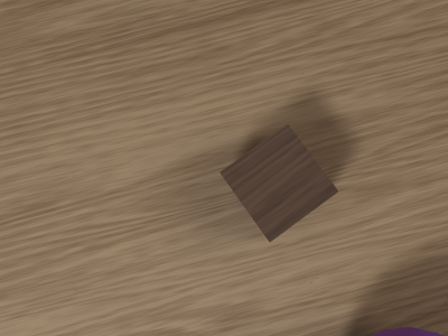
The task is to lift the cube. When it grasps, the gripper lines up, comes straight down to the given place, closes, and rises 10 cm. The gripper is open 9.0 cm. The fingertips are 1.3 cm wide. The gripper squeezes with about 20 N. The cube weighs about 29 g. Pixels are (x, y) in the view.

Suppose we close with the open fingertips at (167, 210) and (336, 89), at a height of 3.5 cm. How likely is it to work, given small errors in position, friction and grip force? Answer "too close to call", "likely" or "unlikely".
too close to call
